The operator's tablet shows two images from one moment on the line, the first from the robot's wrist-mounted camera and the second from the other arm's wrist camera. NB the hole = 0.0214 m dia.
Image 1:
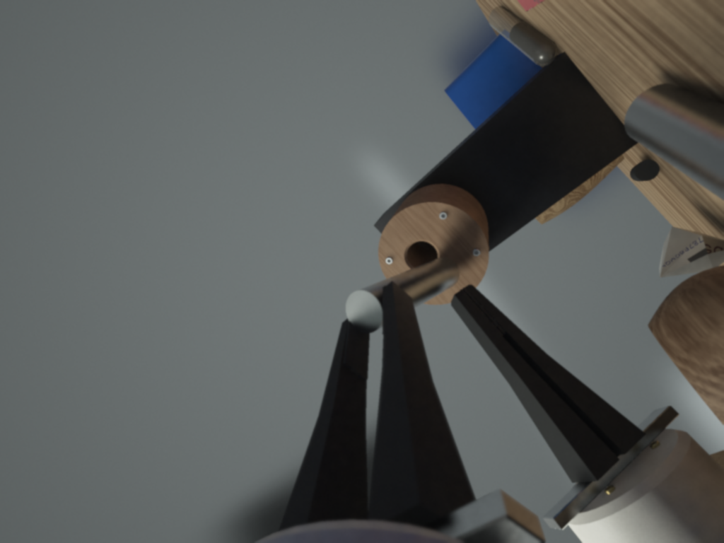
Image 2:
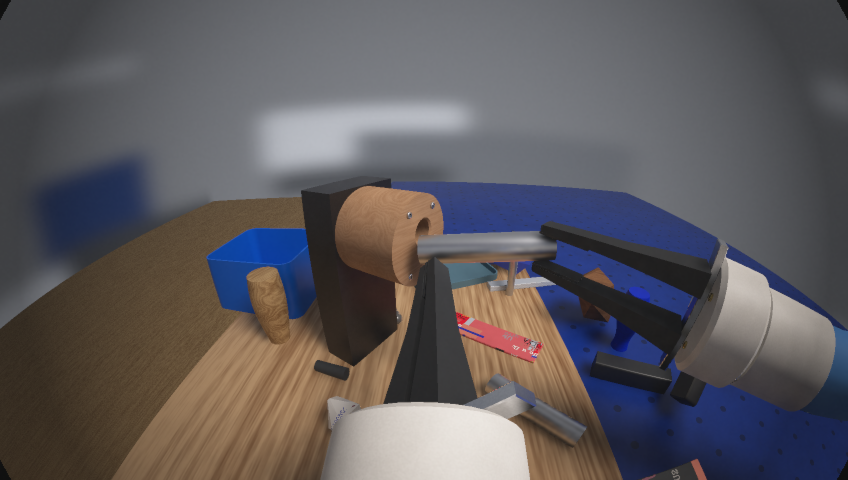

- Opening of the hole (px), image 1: [421, 256]
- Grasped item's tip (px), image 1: [444, 272]
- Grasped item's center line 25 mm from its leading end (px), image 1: [428, 280]
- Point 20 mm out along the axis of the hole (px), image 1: [417, 267]
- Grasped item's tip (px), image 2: [420, 249]
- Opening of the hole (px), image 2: [423, 232]
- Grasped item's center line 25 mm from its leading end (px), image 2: [454, 248]
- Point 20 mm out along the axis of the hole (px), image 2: [446, 237]
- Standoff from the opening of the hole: 8.0 mm
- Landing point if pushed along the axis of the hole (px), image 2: [411, 247]
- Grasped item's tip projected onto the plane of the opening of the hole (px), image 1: [445, 268]

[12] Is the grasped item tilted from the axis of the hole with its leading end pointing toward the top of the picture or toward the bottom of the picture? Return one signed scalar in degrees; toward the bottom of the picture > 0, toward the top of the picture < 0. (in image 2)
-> 14.4

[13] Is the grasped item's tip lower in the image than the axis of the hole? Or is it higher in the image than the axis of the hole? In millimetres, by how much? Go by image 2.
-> Lower, 13.0 mm

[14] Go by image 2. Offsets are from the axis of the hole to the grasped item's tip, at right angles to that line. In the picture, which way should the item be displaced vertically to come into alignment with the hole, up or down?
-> Up

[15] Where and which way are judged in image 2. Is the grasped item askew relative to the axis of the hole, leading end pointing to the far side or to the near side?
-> Near side

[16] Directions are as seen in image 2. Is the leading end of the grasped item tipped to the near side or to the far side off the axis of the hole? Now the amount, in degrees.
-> Near side, 15.6°

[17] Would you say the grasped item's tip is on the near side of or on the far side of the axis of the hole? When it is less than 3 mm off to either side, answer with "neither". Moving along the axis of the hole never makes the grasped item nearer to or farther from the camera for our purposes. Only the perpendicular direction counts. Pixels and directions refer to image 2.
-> Near side

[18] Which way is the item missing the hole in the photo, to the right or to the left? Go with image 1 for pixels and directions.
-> It's missing it to the right.

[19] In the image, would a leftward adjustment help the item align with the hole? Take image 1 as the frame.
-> Yes

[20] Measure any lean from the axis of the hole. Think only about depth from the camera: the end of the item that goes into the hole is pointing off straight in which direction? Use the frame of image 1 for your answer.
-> Away from the camera

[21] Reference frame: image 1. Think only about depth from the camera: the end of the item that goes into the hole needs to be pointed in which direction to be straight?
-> Toward the camera

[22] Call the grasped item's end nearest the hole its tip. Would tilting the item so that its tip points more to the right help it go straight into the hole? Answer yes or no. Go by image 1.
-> no

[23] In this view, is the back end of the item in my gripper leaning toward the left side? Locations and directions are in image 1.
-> Yes
